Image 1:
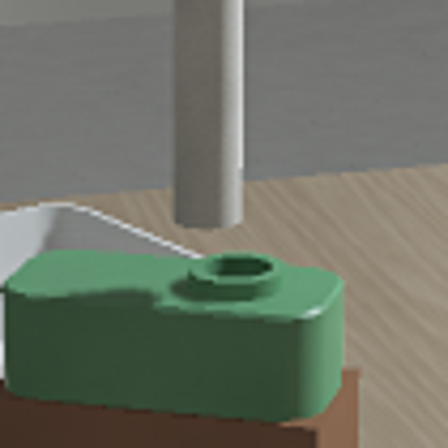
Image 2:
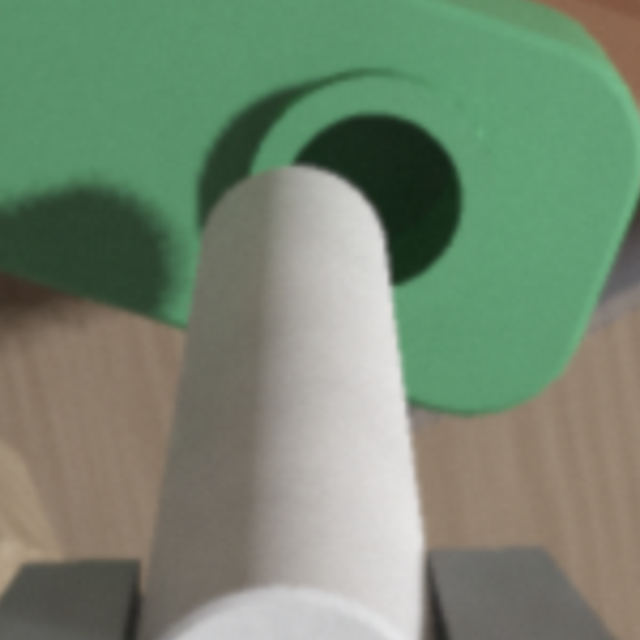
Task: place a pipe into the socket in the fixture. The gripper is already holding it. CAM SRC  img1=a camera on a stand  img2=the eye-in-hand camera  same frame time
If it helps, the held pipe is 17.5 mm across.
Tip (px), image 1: x=206, y=218
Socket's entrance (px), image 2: x=372, y=202
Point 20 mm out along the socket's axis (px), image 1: x=237, y=190
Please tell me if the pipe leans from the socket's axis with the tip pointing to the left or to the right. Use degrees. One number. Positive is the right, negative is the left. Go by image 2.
-1
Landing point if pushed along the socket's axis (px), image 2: x=294, y=224
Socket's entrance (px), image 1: x=237, y=267
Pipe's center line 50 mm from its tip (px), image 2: x=289, y=429
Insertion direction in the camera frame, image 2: [0.05, -0.37, 0.93]
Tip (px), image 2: x=292, y=258
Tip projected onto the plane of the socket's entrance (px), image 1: x=207, y=270
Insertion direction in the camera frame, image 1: [0.04, 0.88, 0.47]
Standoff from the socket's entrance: 13.5 mm
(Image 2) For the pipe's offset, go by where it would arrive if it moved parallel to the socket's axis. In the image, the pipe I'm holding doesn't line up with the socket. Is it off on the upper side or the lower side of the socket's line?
lower
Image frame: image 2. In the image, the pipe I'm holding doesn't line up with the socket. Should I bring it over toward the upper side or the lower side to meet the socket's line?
upper
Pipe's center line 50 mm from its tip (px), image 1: x=208, y=18
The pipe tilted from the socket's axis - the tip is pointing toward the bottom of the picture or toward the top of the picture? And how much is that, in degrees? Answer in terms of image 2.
0°
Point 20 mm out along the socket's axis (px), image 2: x=376, y=252
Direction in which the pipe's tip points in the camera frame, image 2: [0.04, -0.37, 0.93]
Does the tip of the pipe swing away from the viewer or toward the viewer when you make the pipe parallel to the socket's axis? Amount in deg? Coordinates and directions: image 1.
0°
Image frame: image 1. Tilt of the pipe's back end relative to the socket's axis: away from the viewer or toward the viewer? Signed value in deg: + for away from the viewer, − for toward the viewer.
0
